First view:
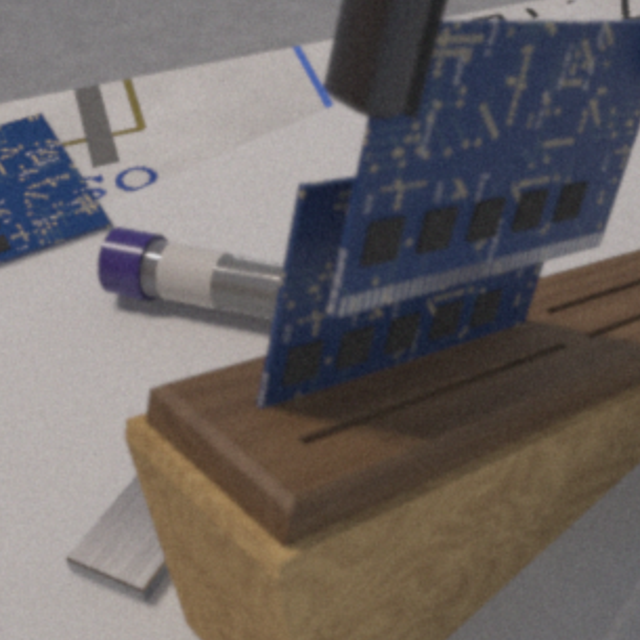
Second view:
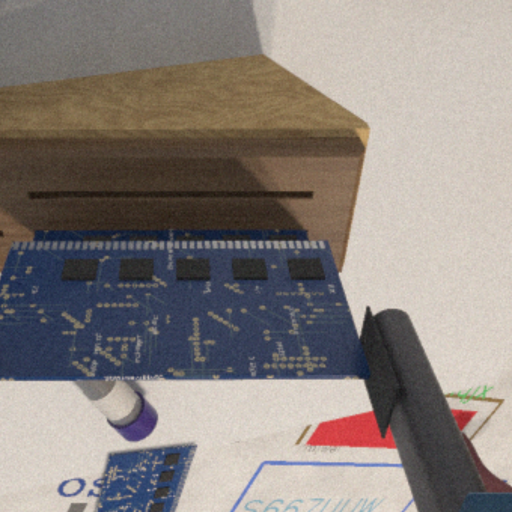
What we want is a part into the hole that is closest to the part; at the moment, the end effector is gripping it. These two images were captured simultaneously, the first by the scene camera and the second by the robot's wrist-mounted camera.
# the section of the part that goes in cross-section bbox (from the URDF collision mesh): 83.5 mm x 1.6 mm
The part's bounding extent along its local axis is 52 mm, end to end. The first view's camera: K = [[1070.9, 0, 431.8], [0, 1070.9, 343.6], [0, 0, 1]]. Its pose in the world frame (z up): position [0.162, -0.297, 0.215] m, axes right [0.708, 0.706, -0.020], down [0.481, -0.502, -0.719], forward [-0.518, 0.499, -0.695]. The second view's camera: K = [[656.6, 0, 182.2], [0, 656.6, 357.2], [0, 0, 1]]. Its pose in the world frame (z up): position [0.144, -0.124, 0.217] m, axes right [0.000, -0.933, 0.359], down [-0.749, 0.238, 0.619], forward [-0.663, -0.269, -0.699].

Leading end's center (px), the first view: (481, 276)
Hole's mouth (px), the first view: (450, 386)
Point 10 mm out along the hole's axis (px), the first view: (461, 346)
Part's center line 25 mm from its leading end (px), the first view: (514, 161)
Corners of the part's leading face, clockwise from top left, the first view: (334, 313), (589, 245), (595, 248), (340, 317)
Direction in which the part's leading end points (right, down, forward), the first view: [-0.23, 0.85, 0.47]
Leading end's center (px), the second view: (170, 243)
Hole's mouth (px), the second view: (170, 195)
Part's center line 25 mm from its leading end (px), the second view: (169, 299)
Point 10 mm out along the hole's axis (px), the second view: (170, 212)
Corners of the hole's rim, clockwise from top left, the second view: (32, 192), (308, 191), (307, 198), (33, 198)
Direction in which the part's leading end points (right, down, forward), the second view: [-0.01, -0.67, 0.75]
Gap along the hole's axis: 26.6 mm
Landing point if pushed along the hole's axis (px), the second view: (171, 195)
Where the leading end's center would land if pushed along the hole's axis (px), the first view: (449, 386)
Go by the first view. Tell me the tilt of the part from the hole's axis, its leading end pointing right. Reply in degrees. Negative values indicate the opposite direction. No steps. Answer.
0.3
